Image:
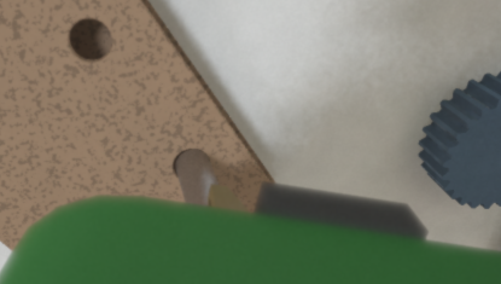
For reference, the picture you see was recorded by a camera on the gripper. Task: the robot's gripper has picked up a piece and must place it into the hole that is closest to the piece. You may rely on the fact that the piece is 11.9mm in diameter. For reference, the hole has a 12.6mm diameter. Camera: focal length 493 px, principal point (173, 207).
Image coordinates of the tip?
(192, 164)
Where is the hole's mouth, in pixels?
(191, 165)
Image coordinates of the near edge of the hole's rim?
(187, 150)
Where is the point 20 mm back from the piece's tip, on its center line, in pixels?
(203, 197)
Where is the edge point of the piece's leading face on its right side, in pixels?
(209, 160)
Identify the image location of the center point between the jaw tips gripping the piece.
(211, 217)
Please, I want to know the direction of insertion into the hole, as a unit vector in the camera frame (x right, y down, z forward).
[-0.09, -0.57, 0.82]
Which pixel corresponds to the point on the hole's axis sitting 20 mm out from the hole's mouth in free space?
(199, 197)
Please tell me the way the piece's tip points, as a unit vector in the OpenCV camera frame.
[-0.14, -0.58, 0.80]
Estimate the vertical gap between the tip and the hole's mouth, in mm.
0.4 mm
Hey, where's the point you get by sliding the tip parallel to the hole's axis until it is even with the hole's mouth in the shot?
(192, 164)
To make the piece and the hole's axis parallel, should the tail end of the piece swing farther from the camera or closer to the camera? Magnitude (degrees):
closer, 2°
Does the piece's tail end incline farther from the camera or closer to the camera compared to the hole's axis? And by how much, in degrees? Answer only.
farther, 2°
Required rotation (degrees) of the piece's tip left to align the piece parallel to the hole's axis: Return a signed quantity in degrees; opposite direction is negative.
-2
